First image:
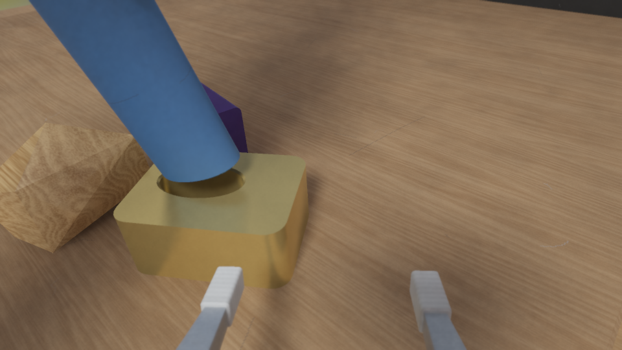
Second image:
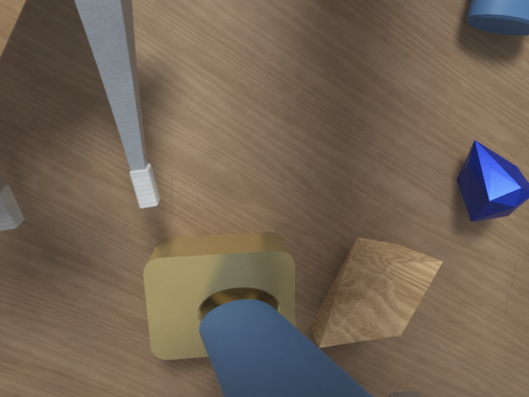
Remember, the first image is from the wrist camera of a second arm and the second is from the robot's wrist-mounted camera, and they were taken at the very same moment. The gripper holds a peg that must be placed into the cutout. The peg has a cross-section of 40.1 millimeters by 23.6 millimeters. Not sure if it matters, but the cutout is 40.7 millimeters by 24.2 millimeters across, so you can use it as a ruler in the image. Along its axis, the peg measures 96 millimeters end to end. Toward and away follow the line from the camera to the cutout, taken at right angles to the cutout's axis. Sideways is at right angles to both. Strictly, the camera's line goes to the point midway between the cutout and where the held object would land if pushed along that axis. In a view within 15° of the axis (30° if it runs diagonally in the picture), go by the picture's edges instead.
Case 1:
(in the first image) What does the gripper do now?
Tilt the peg's rear end 16° right and 3° to the far side, pivoting on its tip. Shift the peg 1.9 mm left and 2.0 mm to the near side. Then push it straight in.
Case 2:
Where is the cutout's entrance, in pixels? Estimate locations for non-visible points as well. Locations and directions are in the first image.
[200, 180]
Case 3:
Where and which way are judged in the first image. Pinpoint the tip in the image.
[201, 164]
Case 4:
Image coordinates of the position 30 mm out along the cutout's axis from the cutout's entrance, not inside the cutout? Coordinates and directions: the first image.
[186, 122]
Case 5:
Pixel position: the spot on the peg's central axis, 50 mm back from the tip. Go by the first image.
[139, 71]
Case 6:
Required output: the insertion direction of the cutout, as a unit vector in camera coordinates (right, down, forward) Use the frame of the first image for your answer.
[0.04, 0.81, 0.59]
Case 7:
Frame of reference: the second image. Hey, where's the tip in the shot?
[238, 322]
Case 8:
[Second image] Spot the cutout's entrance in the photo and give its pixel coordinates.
[239, 310]
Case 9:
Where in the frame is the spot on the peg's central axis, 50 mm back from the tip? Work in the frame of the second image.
[272, 368]
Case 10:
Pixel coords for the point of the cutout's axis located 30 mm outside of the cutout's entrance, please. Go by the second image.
[242, 345]
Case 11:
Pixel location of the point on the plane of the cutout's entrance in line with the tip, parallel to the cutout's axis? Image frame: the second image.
[238, 315]
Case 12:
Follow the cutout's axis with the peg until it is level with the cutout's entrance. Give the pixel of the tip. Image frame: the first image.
[204, 176]
